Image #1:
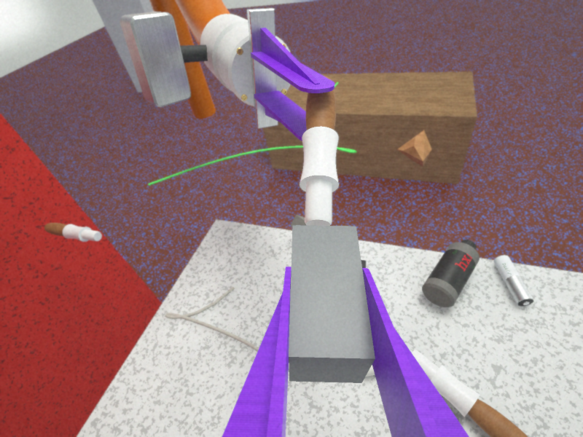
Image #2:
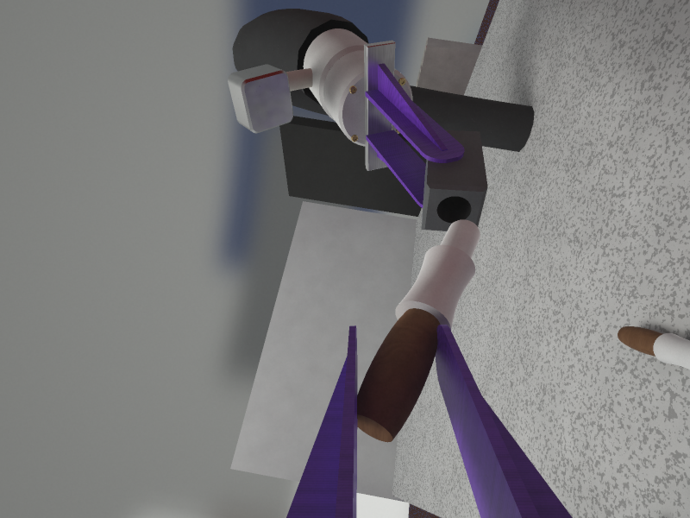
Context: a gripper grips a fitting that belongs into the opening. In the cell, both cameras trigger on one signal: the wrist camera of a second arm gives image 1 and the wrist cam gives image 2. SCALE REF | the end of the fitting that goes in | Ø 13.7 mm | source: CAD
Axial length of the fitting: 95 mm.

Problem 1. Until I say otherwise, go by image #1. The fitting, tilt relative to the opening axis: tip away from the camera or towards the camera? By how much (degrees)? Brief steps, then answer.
Tip at [318, 224]
50 mm back along its center line: [320, 143]
If it were straight, that would be at [315, 162]
The difference has a component of 21.1 px towards the camera
At about 1.39 px/mm, that's 21.1 / 1.39 = 15.2 mm
Its rear end leans asin(15.2 / 50) = 18° that way, so its tip points away from the camera
So: 18° away
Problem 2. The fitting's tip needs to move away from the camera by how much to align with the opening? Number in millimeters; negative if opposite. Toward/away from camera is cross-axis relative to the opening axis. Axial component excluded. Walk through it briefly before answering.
Image #1: tip at [318, 224], opening at [320, 242]
Image #2: tip at [465, 230], opening at [453, 210]
Let g be the gap along the axis, d the offset away from image #1's camera, and s the offset to the right in image #1
s ≈ -0.6 mm
In image #1 it looks 9.2 mm out along the axis: 0.79 g - 0.61 d = 9.2
In image #2 it looks 4.5 mm across the axis (right is positive): 0.97 d - 0.25 s = 4.5
Solving: g = 15.1 mm, d = 4.5 mm
So: -4.5
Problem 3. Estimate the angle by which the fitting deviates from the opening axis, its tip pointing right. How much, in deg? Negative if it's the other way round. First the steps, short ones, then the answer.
Tip at [318, 224]
50 mm back along its center line: [320, 143]
If it were straight, that would be at [315, 162]
The difference has a component of 5.1 px right
At about 1.71 px/mm, that's 5.1 / 1.71 = 3.0 mm
Its rear end leans asin(3.0 / 50) = 3° that way, so its tip points left
So: -3
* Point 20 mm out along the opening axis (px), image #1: [318, 211]
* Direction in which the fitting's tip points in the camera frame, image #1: [-0.06, 0.91, -0.40]
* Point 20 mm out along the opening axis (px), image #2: [454, 237]
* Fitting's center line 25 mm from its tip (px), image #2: [447, 268]
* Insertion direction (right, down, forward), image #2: [0.18, -0.69, 0.70]
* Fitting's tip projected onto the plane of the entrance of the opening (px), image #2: [464, 210]
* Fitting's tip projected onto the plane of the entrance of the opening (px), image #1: [319, 248]
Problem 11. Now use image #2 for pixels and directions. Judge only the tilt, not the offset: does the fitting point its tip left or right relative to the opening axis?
Right
